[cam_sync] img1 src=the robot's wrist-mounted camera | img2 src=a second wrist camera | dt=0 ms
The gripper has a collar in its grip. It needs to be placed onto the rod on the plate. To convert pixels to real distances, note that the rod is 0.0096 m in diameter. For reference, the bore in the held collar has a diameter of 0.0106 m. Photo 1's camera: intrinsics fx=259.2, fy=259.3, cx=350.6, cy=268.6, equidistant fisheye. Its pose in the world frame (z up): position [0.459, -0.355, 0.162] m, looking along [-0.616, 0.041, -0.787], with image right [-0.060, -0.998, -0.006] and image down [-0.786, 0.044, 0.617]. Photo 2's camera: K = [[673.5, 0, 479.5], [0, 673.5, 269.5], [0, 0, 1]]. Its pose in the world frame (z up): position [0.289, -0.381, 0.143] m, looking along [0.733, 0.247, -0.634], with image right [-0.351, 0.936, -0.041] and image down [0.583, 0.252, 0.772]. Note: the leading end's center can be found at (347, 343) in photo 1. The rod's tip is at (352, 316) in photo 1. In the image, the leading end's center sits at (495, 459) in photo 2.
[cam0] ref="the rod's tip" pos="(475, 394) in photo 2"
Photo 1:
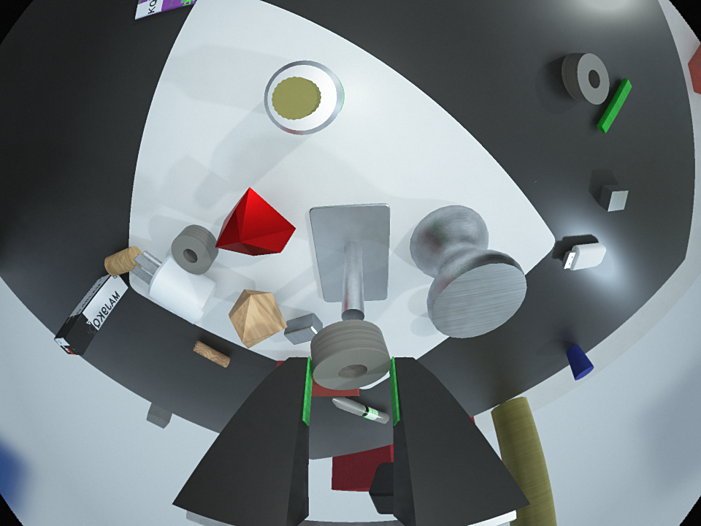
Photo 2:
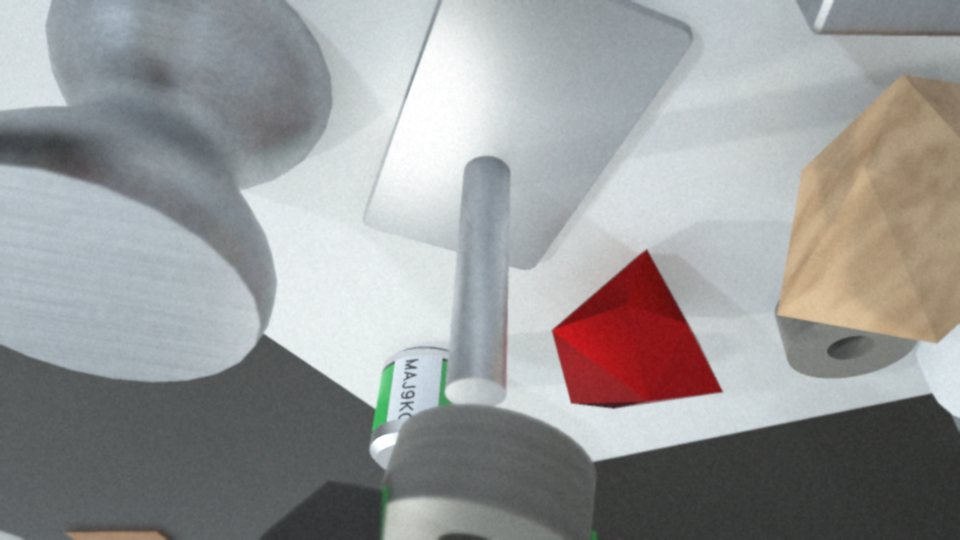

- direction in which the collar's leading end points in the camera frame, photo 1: [-0.17, -0.60, 0.78]
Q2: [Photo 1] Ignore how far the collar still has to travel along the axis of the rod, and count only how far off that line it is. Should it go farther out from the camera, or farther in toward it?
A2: Farther in toward the camera, 3 mm.
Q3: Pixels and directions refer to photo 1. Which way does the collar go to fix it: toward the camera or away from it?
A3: Toward the camera, 3 mm.
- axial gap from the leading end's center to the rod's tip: 11 mm
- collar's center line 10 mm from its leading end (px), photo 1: (351, 364)
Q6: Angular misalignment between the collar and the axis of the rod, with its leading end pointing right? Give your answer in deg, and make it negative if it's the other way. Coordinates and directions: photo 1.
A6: -10
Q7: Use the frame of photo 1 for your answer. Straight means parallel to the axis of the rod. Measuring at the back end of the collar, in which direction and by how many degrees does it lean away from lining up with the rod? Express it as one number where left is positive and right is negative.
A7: -10°
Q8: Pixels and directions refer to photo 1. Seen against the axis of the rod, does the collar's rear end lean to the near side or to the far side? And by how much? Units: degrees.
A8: near side, 1 deg
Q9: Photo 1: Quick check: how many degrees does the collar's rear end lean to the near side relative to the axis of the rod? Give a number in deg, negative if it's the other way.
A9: 1
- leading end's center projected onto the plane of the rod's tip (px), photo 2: (497, 389)
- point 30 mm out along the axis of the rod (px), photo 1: (352, 382)
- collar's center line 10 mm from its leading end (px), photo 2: (480, 526)
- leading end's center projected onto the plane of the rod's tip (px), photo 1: (347, 321)
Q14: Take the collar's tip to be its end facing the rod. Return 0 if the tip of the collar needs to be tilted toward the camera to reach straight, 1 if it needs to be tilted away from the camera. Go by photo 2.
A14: 0
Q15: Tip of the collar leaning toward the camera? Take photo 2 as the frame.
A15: No
